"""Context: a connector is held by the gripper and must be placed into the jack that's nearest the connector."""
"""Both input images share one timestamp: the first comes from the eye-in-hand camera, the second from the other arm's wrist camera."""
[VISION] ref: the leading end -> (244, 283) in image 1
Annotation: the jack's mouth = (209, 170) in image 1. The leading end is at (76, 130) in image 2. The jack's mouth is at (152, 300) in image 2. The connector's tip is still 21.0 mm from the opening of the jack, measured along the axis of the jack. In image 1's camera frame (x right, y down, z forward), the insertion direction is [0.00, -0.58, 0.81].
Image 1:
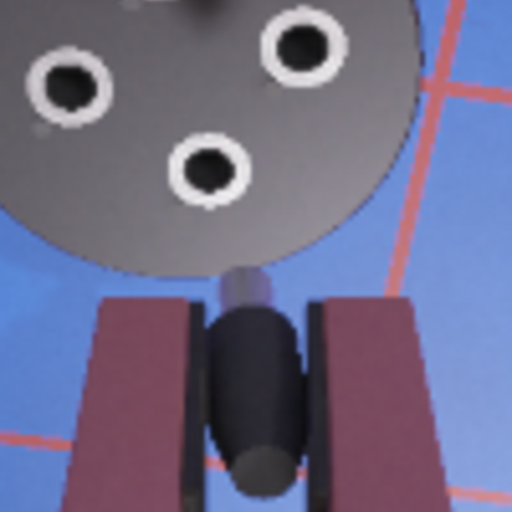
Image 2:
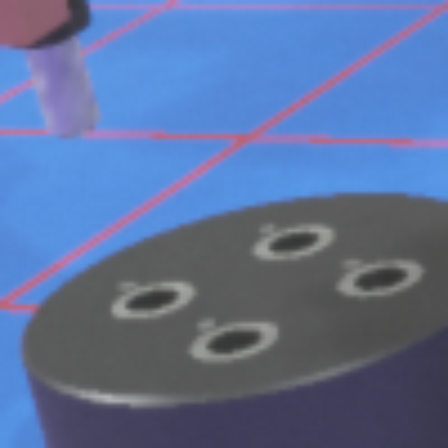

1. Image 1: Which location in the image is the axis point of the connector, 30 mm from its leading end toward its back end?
(263, 464)

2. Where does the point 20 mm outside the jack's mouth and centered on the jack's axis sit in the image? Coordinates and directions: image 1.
(205, 267)

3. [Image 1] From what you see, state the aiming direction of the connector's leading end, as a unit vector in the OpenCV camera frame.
[-0.06, -0.58, 0.81]

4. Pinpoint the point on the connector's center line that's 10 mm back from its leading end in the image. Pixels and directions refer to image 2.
(49, 39)

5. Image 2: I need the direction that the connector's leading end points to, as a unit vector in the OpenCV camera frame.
[0.17, 0.88, 0.44]

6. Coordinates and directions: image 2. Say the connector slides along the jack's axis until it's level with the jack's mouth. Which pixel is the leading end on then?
(124, 317)

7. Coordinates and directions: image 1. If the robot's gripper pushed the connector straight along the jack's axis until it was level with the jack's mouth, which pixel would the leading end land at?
(245, 181)

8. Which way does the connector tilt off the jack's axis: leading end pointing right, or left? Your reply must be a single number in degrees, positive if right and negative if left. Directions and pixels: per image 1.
-3

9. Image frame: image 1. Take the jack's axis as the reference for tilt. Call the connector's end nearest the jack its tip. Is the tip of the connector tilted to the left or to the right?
The tip is tilted to the left.

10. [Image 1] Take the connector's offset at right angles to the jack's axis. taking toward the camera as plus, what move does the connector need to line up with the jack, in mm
+1.2 mm

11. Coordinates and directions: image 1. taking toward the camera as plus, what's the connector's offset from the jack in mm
-1.2 mm
